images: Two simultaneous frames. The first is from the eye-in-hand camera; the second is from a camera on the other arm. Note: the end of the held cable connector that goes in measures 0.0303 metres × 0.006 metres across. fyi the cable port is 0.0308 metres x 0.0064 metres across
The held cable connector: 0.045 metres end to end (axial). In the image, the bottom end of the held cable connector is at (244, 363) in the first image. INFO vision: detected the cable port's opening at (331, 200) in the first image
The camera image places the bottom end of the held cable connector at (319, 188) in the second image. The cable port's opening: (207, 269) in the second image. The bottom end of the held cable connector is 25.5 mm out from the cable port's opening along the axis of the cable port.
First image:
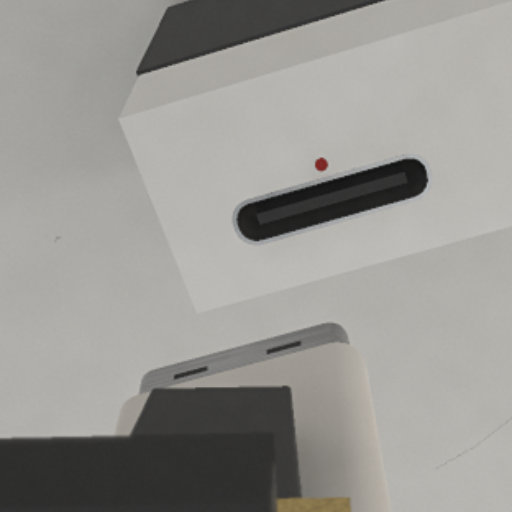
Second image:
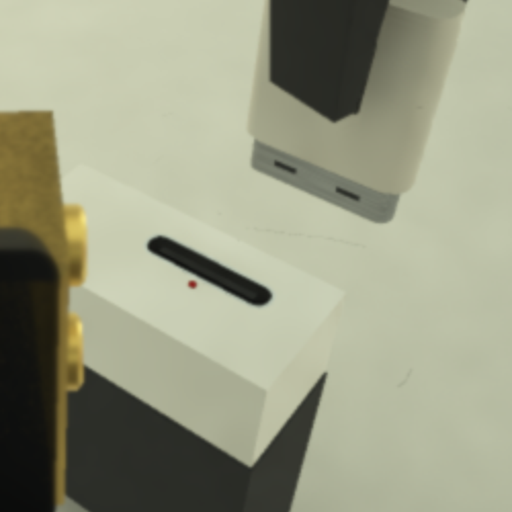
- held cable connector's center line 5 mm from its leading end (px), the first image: (243, 381)
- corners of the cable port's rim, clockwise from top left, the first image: (232, 208), (422, 153), (430, 192), (245, 245)
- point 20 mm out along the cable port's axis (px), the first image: (339, 251)
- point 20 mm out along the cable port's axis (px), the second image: (216, 200)
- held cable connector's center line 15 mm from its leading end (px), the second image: (333, 127)
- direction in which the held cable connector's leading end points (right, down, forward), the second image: [0.03, 0.75, 0.66]
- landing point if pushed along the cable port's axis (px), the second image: (300, 278)
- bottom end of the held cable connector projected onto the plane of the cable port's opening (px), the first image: (247, 285)
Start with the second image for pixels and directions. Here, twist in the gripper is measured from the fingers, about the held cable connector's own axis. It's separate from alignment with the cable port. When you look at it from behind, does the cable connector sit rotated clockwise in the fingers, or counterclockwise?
counterclockwise
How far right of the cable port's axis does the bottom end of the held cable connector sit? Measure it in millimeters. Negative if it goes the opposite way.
20
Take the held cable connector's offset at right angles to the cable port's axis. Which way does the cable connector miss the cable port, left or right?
right
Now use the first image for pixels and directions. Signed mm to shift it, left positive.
-14 mm
